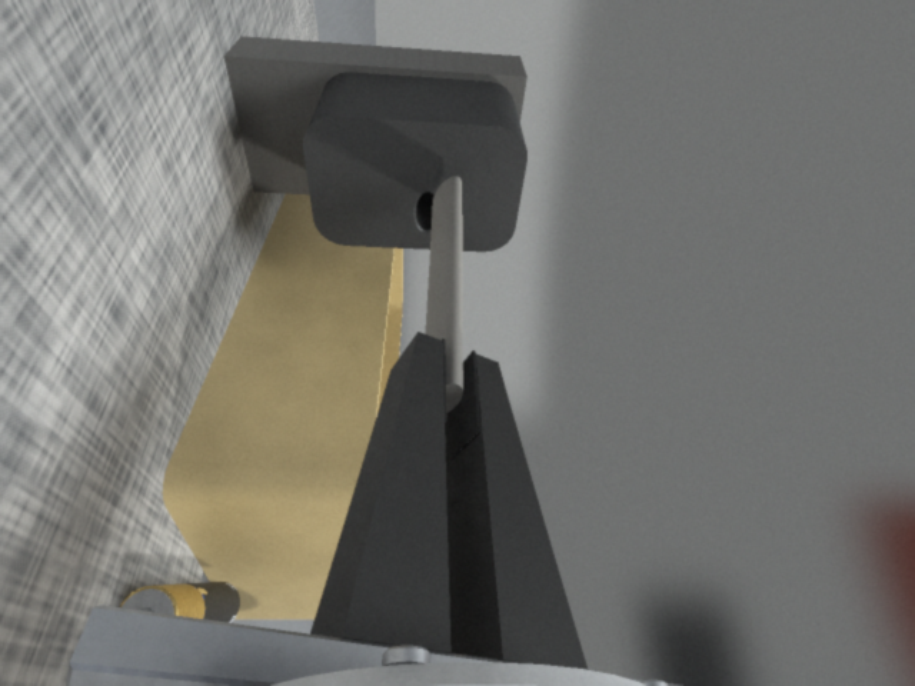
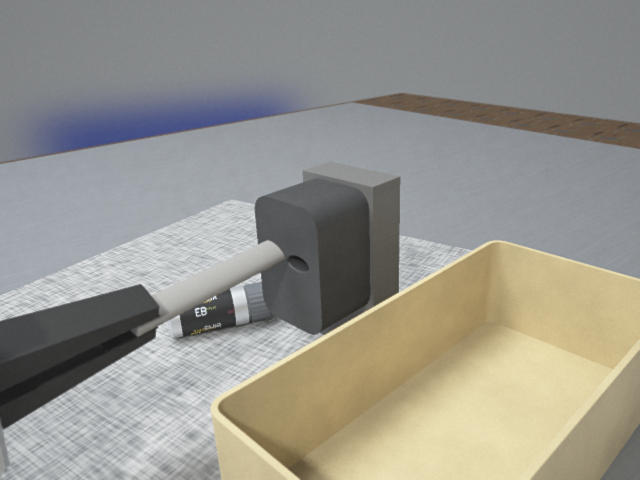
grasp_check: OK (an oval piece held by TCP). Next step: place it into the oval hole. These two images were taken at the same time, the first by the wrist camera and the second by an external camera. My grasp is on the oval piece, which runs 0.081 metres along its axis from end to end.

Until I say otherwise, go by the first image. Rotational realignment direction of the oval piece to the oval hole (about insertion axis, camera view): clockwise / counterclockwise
counterclockwise

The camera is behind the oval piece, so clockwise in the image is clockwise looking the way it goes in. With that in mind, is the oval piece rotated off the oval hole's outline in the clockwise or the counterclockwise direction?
It's rotated off in the clockwise direction.

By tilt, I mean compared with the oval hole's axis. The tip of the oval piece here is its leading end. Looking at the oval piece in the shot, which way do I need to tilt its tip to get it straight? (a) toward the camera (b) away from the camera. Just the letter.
b

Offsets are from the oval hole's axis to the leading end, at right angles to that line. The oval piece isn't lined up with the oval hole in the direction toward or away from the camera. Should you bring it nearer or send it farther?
Farther

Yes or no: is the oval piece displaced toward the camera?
Yes

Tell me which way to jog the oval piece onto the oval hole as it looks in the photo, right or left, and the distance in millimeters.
Left, 6.7 millimeters

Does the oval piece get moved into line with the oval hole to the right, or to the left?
left
